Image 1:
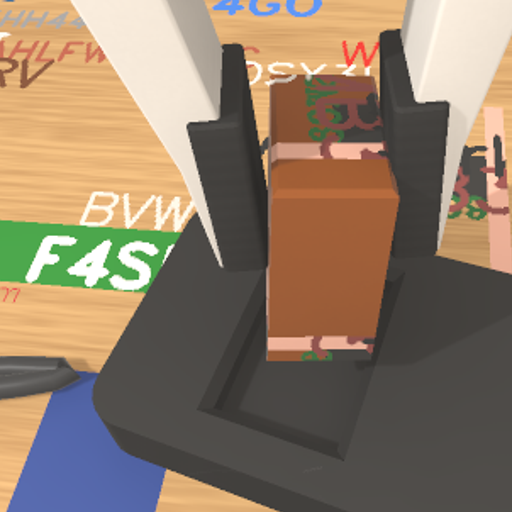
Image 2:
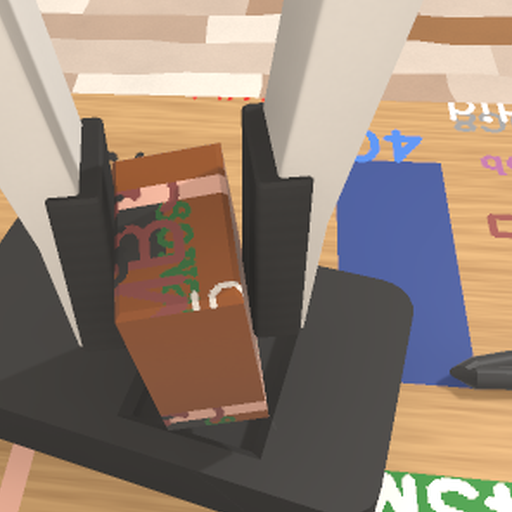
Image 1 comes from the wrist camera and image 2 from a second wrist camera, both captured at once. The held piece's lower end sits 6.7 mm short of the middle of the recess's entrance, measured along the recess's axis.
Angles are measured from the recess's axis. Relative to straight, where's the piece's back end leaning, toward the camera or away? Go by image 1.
It's leaning away from the camera.

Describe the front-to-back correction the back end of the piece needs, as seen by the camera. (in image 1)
Leaning toward the camera

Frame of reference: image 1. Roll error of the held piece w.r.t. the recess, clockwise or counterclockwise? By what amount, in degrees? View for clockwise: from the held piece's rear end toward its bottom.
counterclockwise, 23 degrees

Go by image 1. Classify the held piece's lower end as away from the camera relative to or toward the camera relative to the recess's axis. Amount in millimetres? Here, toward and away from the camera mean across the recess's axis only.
away, 4.3 mm

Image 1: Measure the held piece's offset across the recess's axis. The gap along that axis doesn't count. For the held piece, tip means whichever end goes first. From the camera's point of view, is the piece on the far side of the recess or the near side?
The far side

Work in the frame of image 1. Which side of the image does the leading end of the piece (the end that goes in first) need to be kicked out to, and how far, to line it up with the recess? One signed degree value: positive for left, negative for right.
-8°

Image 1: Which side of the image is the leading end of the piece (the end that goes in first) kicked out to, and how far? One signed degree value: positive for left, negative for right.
8°
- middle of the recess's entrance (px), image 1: (307, 336)
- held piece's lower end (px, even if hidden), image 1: (314, 294)
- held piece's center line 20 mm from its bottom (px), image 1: (321, 217)
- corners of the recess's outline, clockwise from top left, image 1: (284, 247), (393, 276), (336, 445), (211, 402)
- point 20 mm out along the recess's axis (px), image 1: (299, 275)
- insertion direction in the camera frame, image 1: [0.08, 0.70, 0.71]
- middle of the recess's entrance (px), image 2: (219, 349)
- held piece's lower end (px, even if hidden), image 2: (210, 350)
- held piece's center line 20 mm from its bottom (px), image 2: (192, 293)
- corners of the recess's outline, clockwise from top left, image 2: (192, 270), (299, 296), (252, 446), (130, 409)
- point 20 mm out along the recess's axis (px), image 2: (217, 284)
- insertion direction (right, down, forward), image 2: [0.07, 0.70, 0.71]
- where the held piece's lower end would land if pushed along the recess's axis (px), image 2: (211, 370)
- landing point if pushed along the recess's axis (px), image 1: (316, 314)
